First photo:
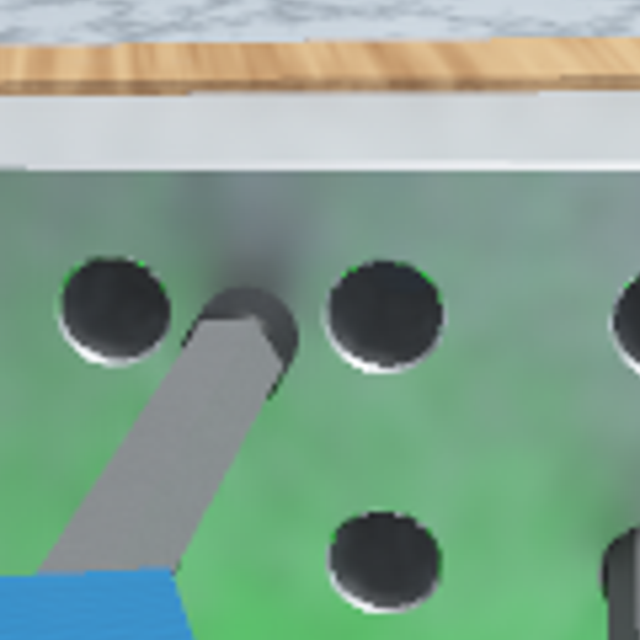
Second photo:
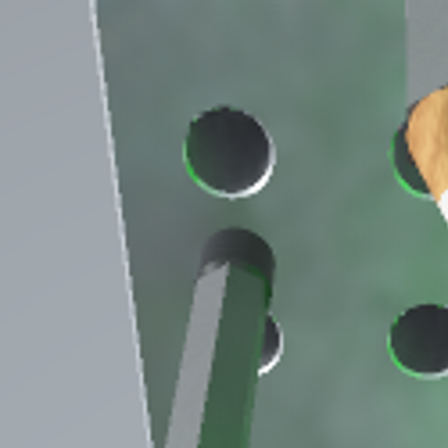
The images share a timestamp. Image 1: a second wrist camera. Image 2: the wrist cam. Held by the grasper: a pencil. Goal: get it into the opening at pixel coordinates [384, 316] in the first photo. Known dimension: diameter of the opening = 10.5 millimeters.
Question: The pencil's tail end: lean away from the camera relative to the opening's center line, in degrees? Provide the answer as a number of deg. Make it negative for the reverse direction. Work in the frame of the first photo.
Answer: -1
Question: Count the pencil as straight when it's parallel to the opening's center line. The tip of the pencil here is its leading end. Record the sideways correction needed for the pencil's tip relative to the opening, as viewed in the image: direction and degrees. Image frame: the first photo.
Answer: Left, 3°
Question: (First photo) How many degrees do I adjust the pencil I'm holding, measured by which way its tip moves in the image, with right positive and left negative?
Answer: -3°
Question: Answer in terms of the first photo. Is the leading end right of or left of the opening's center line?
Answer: left
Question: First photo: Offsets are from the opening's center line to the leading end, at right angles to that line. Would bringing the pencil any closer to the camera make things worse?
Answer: No
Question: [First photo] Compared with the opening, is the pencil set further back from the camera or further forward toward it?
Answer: Further back
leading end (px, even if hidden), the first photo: (249, 331)
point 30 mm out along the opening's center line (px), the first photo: (351, 447)
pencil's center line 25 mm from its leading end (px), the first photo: (190, 430)
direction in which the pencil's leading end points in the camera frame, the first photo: [0.33, -0.37, 0.87]
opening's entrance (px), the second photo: (228, 153)
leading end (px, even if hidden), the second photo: (238, 258)
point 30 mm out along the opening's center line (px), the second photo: (208, 281)
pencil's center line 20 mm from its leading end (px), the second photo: (223, 352)
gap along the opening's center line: 2.9 mm
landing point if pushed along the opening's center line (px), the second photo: (240, 246)
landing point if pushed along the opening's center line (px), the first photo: (253, 320)
